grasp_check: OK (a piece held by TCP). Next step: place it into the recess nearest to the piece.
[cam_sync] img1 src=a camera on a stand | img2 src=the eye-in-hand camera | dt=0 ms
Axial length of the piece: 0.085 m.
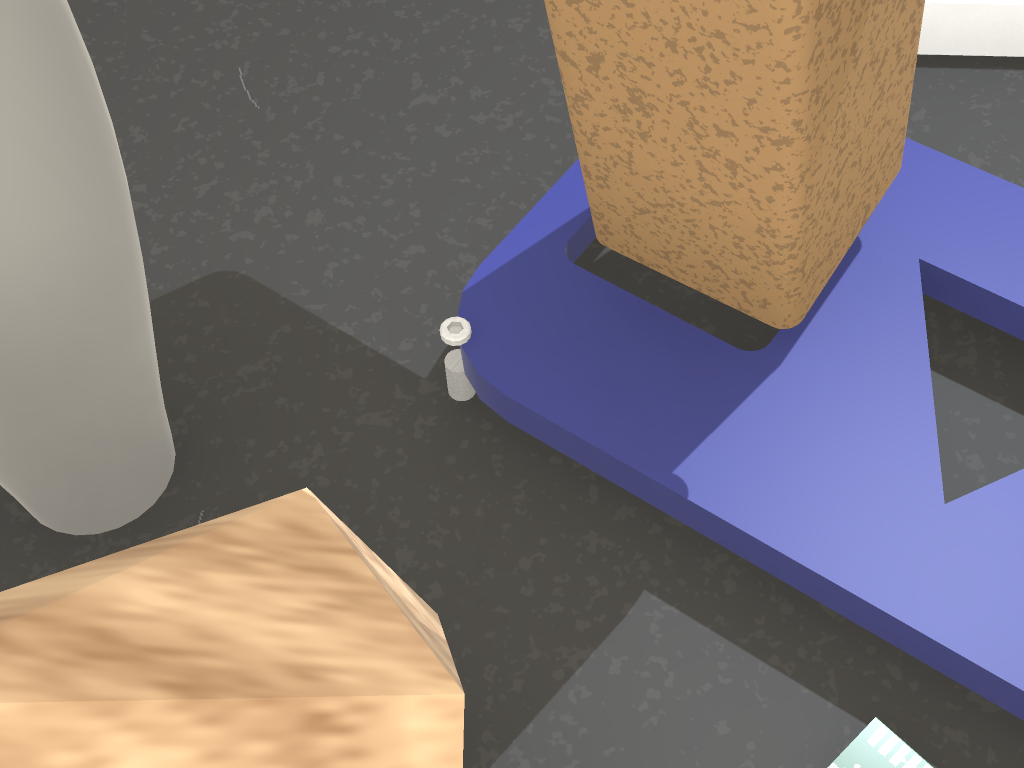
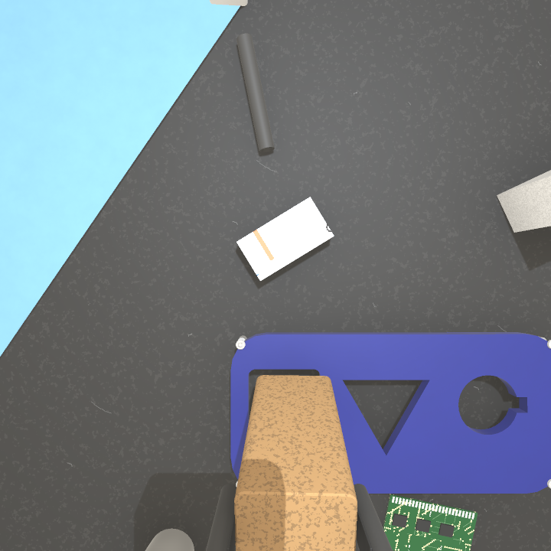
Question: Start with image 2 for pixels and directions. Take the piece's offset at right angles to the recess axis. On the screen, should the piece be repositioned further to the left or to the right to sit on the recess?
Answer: It should be repositioned further to the left.
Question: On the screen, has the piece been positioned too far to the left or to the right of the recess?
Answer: It has been positioned too far to the right.
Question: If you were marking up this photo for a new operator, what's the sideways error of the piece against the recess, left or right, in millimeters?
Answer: Right, 4.7 mm
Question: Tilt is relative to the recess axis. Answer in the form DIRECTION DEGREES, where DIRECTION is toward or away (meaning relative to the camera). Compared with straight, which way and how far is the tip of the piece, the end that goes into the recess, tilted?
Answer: toward 11
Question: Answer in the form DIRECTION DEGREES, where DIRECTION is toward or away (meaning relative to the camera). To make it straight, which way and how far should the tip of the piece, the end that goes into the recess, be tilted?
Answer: away 11
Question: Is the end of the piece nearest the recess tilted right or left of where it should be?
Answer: right
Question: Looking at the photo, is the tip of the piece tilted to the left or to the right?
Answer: To the right.
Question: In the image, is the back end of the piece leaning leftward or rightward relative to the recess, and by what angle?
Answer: Leftward, 3°
